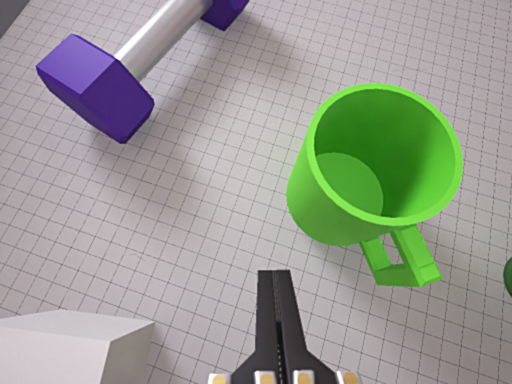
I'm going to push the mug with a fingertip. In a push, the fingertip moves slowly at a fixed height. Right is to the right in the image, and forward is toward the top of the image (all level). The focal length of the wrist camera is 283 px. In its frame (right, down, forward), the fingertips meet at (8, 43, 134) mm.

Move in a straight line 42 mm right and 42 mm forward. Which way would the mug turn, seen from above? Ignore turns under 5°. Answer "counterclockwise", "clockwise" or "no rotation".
no rotation
